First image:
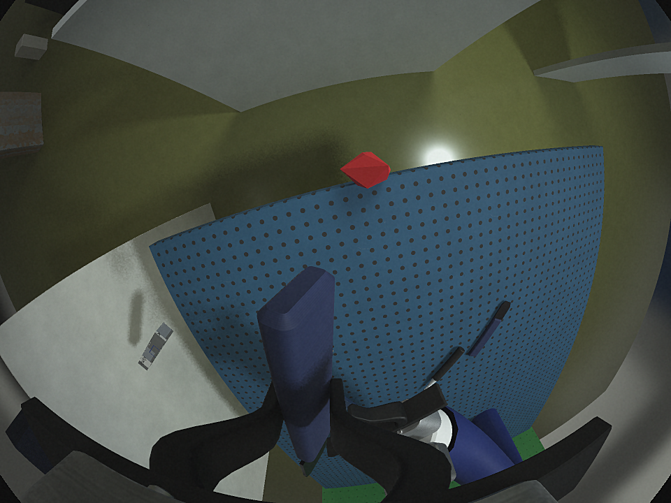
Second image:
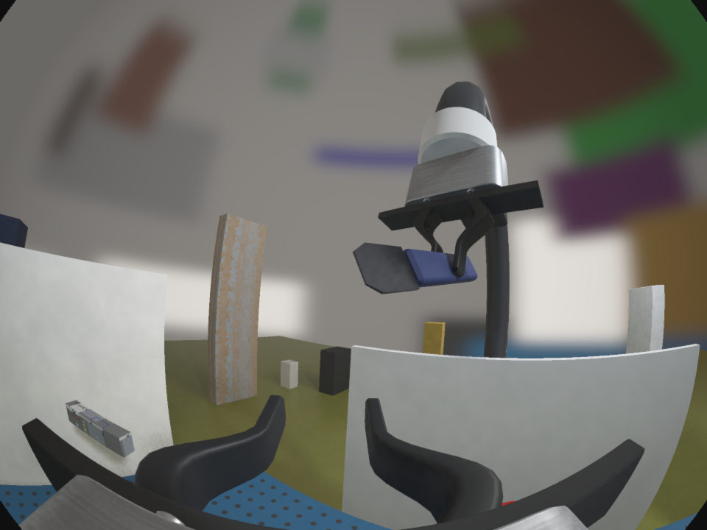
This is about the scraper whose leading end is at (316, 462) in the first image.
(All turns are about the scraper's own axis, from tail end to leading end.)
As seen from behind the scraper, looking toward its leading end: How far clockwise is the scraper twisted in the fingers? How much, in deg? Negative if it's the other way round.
25
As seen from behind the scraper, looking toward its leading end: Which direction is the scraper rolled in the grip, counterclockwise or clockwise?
Clockwise
